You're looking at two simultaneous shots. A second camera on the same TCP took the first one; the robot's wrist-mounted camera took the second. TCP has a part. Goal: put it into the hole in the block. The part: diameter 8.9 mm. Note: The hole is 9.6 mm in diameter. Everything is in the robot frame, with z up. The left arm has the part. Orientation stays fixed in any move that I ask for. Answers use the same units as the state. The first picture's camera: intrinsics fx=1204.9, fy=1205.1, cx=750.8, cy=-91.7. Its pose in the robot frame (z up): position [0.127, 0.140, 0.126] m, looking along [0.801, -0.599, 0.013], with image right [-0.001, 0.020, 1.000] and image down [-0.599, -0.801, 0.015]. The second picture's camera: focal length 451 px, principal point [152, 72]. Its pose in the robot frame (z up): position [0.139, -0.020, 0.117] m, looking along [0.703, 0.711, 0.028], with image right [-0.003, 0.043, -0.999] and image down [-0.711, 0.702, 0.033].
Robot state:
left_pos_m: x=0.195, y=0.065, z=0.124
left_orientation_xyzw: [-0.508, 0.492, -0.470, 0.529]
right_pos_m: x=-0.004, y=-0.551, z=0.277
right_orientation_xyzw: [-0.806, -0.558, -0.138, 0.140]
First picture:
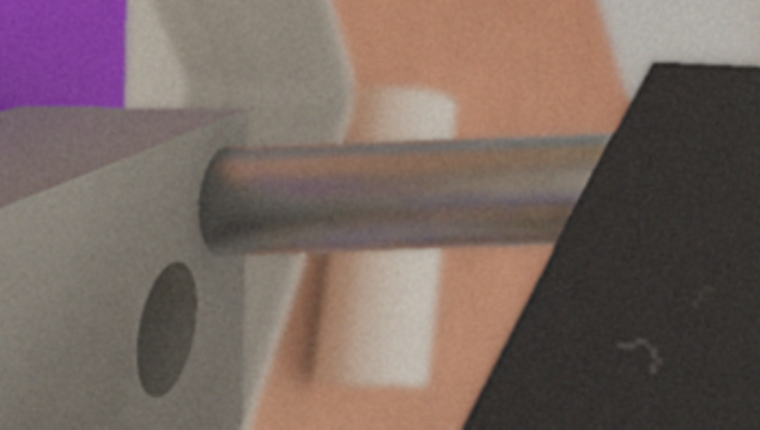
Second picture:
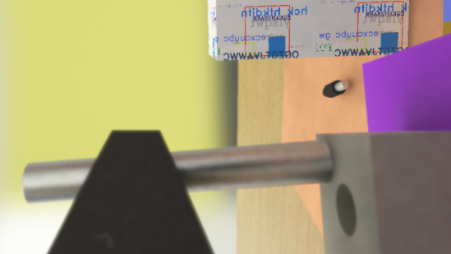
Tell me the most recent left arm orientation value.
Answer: [-0.508, 0.492, -0.470, 0.529]
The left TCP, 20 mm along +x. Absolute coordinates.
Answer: x=0.215, y=0.065, z=0.124
